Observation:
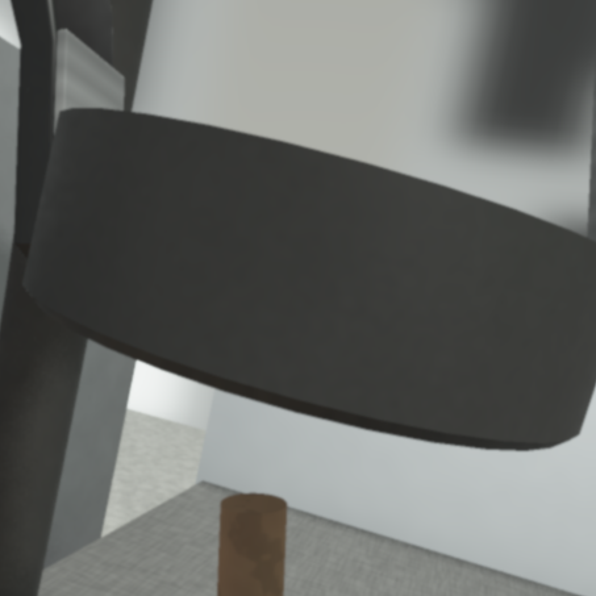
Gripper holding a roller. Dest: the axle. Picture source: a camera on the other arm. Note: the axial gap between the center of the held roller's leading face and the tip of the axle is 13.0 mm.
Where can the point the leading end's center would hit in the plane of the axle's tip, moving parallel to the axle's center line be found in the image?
(295, 512)
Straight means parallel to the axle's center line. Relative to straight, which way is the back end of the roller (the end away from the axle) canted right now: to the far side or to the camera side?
Camera side
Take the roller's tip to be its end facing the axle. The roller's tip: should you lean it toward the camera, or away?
toward
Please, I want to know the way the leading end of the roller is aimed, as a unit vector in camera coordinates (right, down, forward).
[-0.26, 0.96, 0.11]
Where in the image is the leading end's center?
(302, 347)
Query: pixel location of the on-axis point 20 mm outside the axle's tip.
(263, 258)
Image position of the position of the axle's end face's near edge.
(252, 514)
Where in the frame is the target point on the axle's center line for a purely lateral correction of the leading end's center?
(260, 344)
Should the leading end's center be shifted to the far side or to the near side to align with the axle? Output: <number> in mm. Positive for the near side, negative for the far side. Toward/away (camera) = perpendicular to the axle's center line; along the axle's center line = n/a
-2.1
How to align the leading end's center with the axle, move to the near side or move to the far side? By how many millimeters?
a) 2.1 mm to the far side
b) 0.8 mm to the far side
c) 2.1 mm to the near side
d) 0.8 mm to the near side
a
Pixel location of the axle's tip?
(254, 503)
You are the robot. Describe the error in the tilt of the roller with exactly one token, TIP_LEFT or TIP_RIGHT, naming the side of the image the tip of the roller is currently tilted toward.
TIP_LEFT
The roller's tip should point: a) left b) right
b
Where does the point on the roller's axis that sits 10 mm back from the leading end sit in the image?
(336, 222)
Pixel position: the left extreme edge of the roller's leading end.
(45, 280)
